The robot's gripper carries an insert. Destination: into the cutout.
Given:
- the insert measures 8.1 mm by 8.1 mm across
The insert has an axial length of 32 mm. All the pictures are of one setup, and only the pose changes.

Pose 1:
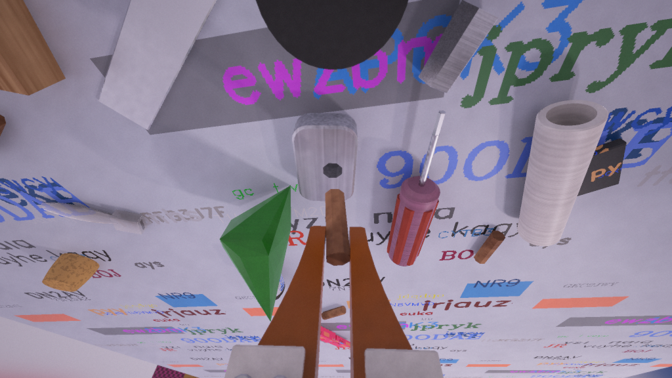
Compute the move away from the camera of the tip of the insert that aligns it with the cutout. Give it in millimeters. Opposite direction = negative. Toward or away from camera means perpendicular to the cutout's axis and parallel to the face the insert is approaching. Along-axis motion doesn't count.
0

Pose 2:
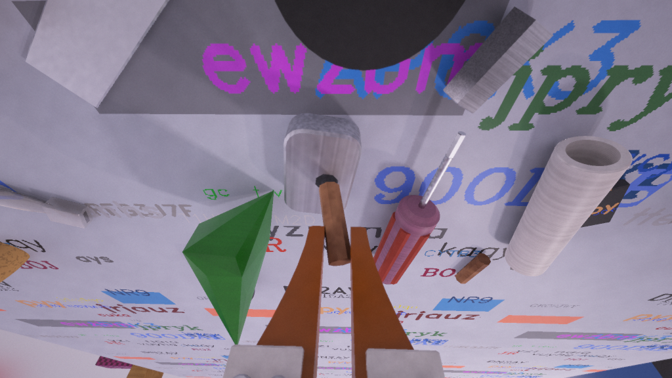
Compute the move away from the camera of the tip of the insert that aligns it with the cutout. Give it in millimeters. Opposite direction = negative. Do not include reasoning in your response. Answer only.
-1

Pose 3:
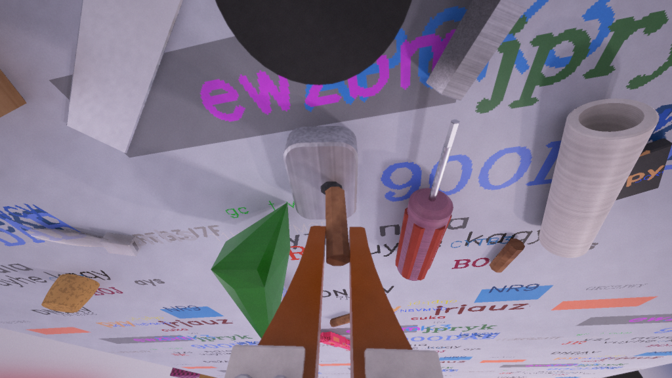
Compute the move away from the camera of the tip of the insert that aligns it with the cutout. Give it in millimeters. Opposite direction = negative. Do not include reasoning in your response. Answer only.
-1
